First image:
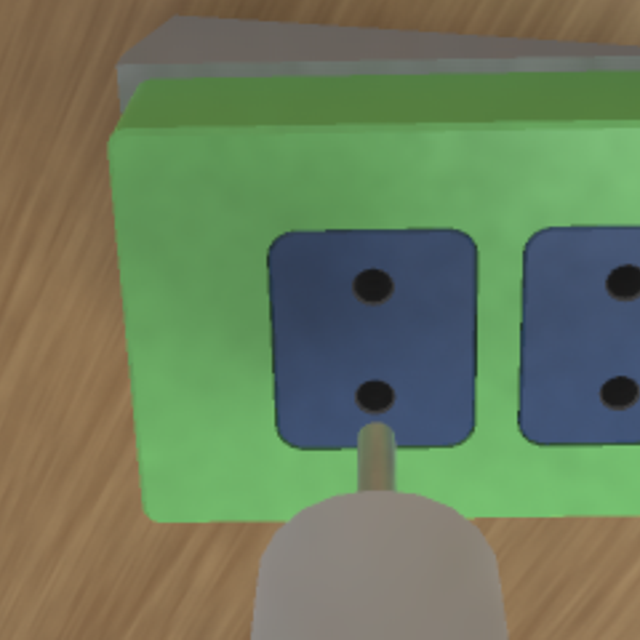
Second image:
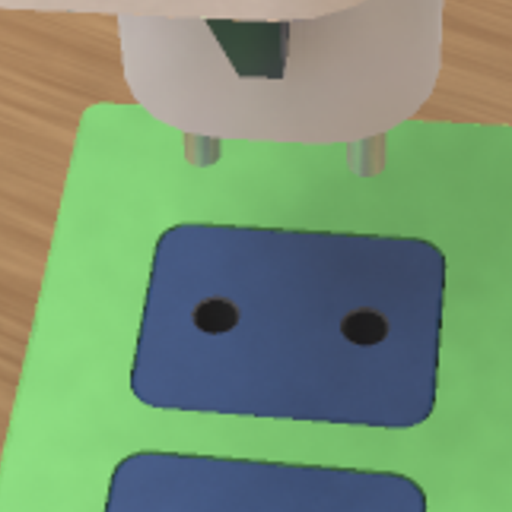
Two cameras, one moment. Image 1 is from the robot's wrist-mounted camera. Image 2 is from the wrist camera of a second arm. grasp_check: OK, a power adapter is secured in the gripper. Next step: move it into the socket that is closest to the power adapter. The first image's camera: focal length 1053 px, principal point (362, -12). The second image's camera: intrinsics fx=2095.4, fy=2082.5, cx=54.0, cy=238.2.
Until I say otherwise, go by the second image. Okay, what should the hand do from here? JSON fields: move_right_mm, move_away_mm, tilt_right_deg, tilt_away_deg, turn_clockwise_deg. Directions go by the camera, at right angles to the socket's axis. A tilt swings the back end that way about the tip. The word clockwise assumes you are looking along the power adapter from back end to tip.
{"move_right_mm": 0.0, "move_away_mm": 0.1, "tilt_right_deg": 0, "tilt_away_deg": 0, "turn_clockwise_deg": 0}

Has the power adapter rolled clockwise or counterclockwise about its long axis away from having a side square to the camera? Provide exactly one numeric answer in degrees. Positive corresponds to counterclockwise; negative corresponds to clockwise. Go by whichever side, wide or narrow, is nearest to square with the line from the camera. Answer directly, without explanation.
-8

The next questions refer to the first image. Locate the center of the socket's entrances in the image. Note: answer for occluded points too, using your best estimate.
(374, 343)

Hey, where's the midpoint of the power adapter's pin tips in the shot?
(377, 500)

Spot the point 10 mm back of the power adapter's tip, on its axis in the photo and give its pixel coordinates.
(378, 569)

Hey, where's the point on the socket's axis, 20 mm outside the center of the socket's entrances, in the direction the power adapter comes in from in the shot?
(375, 437)

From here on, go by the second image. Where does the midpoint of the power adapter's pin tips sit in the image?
(284, 160)

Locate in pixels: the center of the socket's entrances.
(289, 320)

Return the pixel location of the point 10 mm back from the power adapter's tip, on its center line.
(282, 102)

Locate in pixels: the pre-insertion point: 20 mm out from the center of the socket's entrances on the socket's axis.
(286, 220)

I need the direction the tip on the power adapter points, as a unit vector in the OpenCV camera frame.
[0.11, 0.64, 0.76]

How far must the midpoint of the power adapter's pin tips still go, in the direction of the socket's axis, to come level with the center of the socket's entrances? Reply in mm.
31 mm

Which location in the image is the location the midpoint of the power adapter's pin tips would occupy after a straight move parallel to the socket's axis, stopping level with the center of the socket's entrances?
(290, 320)

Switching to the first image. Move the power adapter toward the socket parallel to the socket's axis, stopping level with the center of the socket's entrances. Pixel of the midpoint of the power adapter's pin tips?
(374, 342)

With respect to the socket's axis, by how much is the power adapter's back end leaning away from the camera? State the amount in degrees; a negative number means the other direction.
0

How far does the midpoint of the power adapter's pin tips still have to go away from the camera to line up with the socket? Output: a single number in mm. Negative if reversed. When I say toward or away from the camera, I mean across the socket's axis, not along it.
0

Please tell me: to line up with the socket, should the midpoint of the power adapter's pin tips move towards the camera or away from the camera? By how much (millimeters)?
0 mm
